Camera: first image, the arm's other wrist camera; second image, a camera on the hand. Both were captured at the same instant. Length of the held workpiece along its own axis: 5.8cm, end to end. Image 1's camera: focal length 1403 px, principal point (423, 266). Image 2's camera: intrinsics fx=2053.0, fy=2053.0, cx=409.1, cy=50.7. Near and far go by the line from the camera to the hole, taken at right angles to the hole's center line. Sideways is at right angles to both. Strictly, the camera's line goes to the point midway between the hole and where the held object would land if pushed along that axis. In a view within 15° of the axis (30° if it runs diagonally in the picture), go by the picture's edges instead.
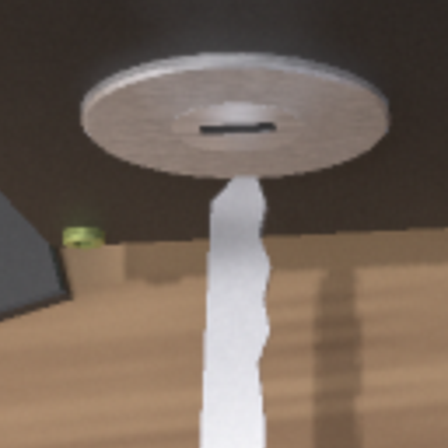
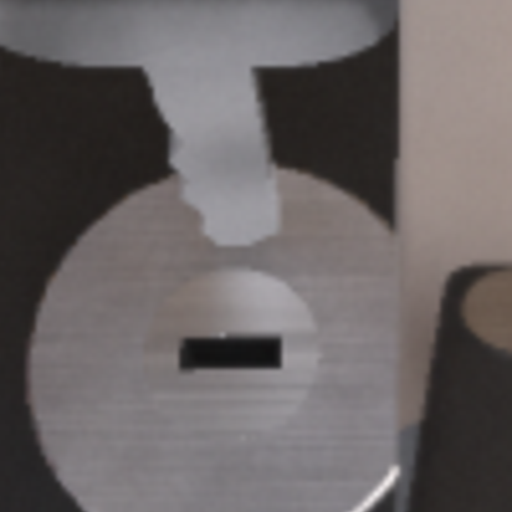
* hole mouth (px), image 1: (238, 128)
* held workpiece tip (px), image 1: (247, 179)
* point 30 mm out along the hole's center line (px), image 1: (241, 426)
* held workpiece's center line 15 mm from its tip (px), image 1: (242, 317)
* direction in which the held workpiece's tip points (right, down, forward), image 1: [0.00, -0.96, 0.27]
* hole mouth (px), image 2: (231, 353)
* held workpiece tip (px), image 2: (234, 232)
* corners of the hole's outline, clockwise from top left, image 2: (181, 337), (282, 335), (281, 368), (179, 370)
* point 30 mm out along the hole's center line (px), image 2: (167, 212)
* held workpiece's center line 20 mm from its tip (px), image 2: (210, 129)
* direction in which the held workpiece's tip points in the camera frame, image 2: [0.00, 0.42, 0.91]
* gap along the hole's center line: 2.4 mm
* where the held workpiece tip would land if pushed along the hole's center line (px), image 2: (238, 243)
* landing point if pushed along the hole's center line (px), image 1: (246, 158)
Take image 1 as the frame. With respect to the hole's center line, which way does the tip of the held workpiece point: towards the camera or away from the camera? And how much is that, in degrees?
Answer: 0 degrees
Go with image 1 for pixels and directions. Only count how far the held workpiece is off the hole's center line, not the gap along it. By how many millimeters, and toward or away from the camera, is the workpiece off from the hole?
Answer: 8.5 mm away from the camera.
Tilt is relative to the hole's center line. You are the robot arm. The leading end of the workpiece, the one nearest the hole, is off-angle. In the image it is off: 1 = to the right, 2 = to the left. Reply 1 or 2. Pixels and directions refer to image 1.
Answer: 1
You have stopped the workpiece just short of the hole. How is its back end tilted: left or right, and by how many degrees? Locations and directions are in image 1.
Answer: Left, 3°
